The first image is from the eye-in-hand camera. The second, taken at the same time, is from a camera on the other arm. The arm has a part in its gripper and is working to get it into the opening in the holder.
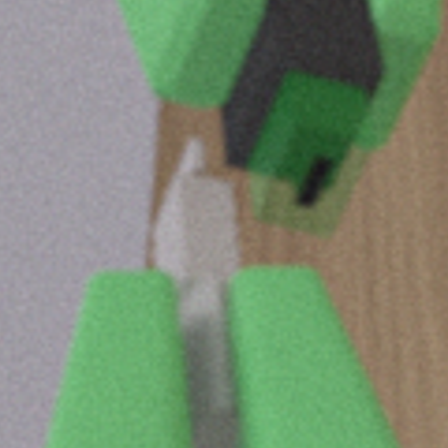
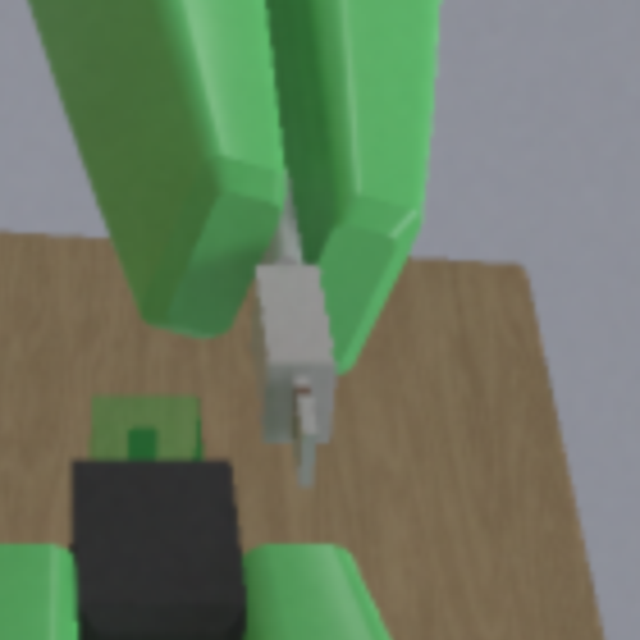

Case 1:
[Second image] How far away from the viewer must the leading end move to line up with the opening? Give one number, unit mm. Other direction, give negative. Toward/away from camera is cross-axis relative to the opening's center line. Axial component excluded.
-1.9

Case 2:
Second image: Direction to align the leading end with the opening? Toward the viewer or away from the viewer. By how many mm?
Toward, 1.9 mm

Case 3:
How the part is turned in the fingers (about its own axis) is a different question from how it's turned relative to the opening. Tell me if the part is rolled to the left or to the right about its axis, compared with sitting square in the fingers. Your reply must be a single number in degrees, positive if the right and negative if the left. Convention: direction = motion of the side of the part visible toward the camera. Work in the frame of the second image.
-17
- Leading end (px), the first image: (188, 160)
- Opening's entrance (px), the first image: (314, 182)
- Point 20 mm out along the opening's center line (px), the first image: (339, 342)
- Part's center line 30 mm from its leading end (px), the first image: (208, 412)
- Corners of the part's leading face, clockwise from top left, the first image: (191, 137), (202, 139), (184, 182), (174, 180)
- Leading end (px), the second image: (307, 461)
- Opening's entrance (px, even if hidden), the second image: (142, 461)
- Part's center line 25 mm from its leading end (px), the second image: (277, 257)
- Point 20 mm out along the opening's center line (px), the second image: (130, 294)
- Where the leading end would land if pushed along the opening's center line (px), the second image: (308, 466)
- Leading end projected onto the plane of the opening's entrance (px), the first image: (187, 155)
